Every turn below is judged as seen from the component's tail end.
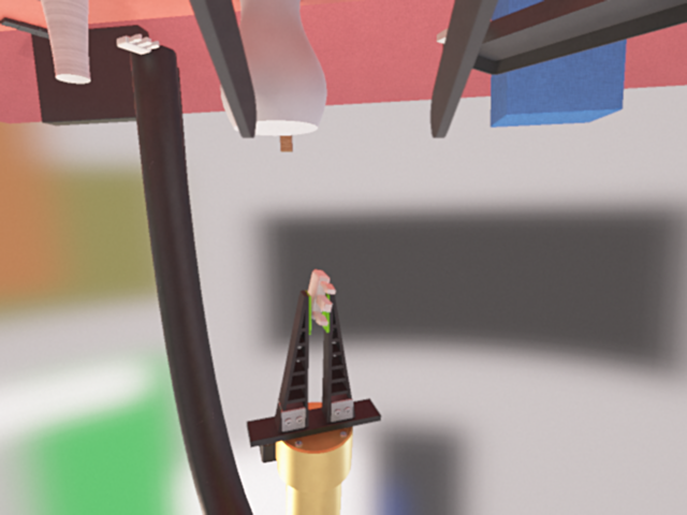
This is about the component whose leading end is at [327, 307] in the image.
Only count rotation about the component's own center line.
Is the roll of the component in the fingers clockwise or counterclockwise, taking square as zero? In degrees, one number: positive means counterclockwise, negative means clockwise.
13
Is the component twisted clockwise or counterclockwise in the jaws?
Counterclockwise
